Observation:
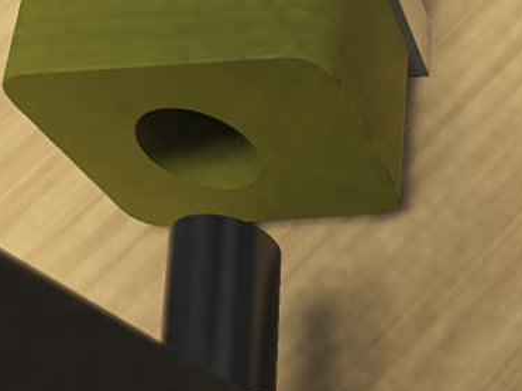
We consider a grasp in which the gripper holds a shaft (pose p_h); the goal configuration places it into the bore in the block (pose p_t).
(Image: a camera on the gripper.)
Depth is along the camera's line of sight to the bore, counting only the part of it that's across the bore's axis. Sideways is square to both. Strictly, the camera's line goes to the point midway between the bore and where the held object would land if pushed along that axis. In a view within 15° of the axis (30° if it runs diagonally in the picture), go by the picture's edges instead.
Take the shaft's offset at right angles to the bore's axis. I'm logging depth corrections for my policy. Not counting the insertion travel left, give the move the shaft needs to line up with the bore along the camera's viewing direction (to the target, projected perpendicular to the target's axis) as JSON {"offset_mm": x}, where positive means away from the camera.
{"offset_mm": 12.4}
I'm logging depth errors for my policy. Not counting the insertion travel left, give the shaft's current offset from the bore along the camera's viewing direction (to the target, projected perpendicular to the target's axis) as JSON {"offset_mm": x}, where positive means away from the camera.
{"offset_mm": -12.4}
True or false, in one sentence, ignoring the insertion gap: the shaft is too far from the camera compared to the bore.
False, it is not too far from the camera.
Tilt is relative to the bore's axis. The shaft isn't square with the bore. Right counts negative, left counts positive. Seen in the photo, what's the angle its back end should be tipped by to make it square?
3°
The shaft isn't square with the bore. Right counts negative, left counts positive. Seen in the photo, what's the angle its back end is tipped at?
-3°
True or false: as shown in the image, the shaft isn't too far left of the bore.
True
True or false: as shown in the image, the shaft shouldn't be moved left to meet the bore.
False
